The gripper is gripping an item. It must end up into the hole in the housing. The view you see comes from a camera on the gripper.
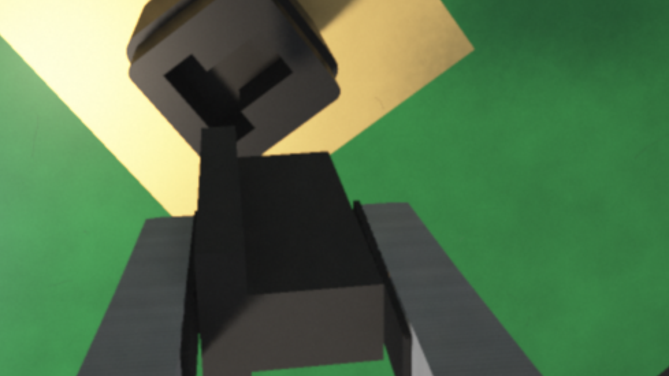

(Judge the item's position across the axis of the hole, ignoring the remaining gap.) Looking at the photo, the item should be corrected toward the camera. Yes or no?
Yes
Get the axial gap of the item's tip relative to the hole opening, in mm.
38 mm
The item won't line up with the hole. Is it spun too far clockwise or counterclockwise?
It's spun 35° too far clockwise.
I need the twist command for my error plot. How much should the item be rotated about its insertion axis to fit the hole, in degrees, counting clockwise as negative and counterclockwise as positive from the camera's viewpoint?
35°
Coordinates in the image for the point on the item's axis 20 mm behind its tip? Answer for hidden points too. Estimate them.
(280, 259)
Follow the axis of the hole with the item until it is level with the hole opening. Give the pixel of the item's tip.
(252, 88)
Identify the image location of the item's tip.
(267, 182)
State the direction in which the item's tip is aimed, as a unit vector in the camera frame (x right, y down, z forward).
[-0.08, -0.22, 0.97]
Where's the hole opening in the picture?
(236, 82)
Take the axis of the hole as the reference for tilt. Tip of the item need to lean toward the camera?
Yes
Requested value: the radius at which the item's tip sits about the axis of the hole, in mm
3 mm
